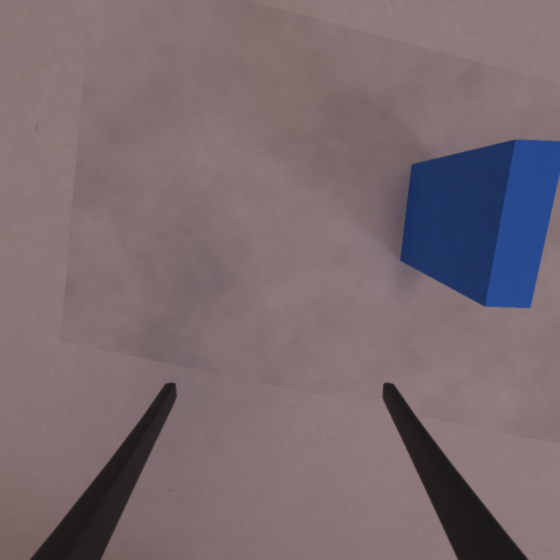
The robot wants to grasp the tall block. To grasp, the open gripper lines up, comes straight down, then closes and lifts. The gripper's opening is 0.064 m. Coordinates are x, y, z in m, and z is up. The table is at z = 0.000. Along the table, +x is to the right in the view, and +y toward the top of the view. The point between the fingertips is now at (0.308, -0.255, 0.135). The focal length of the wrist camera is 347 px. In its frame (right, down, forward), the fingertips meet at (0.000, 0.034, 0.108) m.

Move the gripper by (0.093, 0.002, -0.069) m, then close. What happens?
The fingers miss it, and close on air.

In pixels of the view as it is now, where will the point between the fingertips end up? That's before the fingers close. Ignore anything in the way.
(464, 311)

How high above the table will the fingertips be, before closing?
0.066 m
